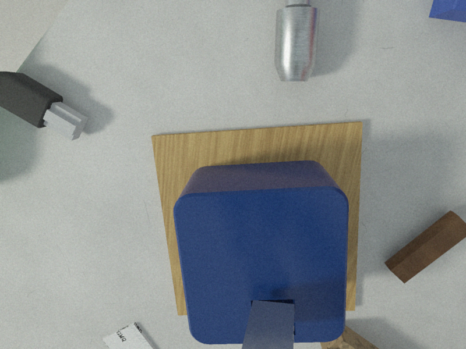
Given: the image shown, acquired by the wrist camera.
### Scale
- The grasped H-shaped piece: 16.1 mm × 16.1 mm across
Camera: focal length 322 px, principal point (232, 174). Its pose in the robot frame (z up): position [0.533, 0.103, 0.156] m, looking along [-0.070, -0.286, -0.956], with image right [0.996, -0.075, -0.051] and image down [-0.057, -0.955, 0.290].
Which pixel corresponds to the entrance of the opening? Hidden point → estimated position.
(273, 317)

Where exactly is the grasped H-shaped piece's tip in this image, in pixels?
(273, 318)

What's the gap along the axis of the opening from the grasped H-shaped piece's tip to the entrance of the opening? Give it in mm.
6 mm

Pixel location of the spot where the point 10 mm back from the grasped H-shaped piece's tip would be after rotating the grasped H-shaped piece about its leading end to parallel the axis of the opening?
(275, 338)

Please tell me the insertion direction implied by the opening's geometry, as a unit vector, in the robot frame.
[0.00, 0.00, -1.00]

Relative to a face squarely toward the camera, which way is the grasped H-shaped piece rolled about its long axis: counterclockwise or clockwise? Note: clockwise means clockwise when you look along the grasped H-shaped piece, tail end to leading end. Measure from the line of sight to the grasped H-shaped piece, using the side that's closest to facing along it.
Counterclockwise

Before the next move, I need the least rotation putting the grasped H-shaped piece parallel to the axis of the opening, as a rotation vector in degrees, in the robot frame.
[4, 9, 0]

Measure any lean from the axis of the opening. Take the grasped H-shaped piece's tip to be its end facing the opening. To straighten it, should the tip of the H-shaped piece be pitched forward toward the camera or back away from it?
The tip should be pitched forward toward the camera.

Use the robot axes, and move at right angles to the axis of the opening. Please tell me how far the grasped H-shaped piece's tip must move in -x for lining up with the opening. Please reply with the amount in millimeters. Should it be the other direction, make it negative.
0

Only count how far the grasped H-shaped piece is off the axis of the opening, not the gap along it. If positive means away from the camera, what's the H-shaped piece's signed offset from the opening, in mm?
-5 mm

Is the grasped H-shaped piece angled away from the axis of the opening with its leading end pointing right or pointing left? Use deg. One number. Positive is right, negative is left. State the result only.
+8.4

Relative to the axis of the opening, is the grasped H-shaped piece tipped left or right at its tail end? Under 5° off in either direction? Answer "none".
Left
